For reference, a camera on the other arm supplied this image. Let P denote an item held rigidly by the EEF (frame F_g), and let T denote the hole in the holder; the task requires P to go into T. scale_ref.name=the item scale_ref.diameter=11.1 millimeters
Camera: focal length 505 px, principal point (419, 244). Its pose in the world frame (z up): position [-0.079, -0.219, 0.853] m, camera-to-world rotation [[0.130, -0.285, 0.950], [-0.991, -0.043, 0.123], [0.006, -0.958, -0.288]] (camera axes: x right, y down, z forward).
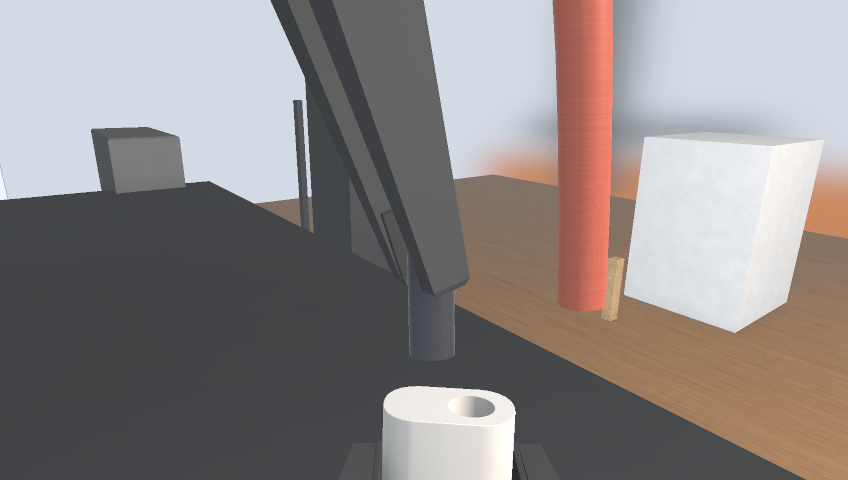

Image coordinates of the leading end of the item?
(432, 353)
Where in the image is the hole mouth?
(471, 406)
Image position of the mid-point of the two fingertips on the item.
(430, 282)
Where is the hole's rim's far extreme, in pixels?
(470, 396)
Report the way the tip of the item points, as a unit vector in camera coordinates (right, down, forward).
[0.02, 0.99, 0.10]
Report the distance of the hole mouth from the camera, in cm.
13.0 cm
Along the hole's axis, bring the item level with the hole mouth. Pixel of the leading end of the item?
(430, 402)
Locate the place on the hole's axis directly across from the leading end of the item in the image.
(473, 356)
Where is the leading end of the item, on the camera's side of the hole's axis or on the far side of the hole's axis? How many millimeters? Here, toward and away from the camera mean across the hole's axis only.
0 mm
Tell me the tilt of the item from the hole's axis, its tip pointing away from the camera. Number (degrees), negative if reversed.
-2
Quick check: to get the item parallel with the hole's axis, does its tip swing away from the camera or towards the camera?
away
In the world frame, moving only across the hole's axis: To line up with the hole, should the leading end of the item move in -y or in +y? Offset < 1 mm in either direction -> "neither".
-y
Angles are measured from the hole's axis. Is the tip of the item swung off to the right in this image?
Yes.
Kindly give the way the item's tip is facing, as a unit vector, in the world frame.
[-0.18, -0.05, -0.98]
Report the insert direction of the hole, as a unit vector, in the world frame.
[-0.15, 0.00, -0.99]
